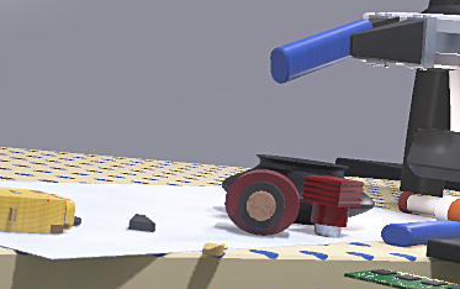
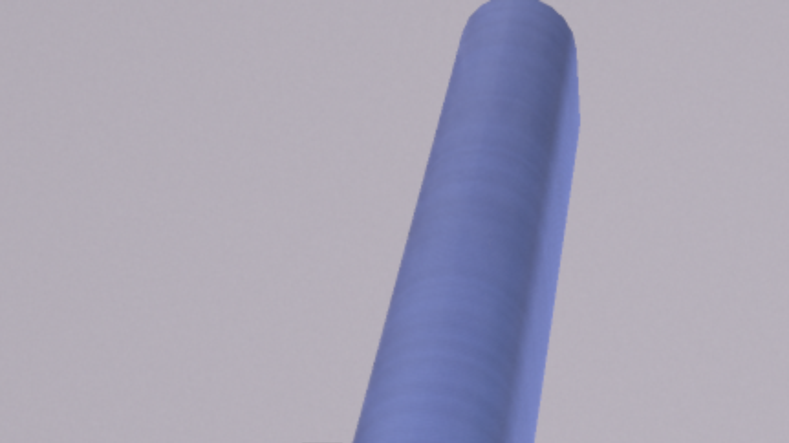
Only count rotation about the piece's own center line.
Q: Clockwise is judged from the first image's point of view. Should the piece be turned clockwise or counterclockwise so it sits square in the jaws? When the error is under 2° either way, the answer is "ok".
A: ok
